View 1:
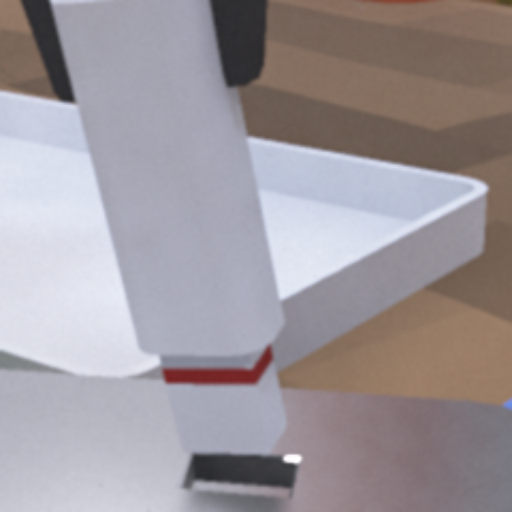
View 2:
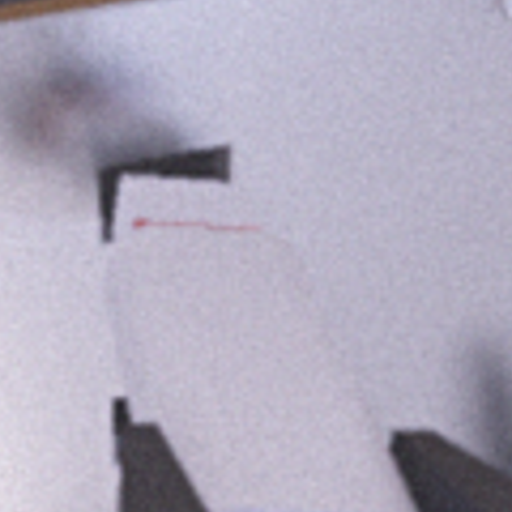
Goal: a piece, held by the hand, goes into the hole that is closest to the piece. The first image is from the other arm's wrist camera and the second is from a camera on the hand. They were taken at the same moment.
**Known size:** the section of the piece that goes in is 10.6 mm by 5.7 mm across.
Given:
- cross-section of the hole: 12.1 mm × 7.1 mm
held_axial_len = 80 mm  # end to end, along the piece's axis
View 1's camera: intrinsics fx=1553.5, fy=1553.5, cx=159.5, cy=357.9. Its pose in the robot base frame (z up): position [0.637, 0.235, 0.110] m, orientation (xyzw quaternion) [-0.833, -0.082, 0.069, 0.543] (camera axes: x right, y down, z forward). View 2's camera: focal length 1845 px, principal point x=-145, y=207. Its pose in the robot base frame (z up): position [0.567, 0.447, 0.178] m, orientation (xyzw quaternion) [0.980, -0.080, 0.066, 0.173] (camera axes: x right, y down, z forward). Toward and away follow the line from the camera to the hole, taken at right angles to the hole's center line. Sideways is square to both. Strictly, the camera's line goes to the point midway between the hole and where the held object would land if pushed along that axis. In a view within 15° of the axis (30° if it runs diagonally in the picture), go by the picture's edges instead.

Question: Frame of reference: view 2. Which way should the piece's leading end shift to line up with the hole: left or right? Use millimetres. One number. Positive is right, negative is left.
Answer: +0.1
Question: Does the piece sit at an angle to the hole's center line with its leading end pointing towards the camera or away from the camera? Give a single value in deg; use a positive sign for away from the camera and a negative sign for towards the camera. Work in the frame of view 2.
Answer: +6
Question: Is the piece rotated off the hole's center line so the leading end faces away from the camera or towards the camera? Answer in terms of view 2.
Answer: away
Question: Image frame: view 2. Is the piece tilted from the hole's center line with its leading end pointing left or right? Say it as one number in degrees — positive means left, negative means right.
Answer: -8
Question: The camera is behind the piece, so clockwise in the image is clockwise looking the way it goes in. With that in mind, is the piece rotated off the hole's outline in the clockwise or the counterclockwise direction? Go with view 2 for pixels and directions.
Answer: It's rotated off in the clockwise direction.
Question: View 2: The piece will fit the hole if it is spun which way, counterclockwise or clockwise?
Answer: counterclockwise
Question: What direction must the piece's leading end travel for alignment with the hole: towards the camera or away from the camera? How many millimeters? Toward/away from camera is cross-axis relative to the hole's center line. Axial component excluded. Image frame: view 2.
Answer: away, 0.8 mm
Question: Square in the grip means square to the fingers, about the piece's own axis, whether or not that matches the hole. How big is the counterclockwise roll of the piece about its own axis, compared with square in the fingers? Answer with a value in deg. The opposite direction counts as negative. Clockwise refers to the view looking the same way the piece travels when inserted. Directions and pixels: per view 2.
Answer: -3
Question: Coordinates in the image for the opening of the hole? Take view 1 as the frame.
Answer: x=239, y=472
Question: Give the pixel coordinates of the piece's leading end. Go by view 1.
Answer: x=235, y=440
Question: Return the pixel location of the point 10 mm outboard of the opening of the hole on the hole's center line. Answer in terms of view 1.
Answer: x=237, y=396
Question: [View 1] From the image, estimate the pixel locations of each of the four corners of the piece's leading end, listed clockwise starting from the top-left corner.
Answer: x=203, y=426, x=285, y=428, x=269, y=455, x=185, y=452
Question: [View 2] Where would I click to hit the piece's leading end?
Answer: x=176, y=207
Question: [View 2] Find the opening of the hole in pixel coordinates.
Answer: x=167, y=193
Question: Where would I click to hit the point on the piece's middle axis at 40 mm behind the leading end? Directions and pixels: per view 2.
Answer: x=265, y=466
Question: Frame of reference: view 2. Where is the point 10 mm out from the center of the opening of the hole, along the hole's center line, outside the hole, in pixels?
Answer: x=205, y=244
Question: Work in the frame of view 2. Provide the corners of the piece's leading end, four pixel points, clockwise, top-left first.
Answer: x=123, y=175, x=238, y=183, x=227, y=238, x=114, y=230
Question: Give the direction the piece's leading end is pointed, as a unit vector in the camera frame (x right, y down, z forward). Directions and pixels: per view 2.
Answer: [0.00, -0.44, 0.90]
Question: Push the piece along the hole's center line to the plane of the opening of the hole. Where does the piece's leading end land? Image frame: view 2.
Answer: x=162, y=188
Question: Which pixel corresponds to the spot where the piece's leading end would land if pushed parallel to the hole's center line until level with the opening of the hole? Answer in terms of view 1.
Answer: x=236, y=469
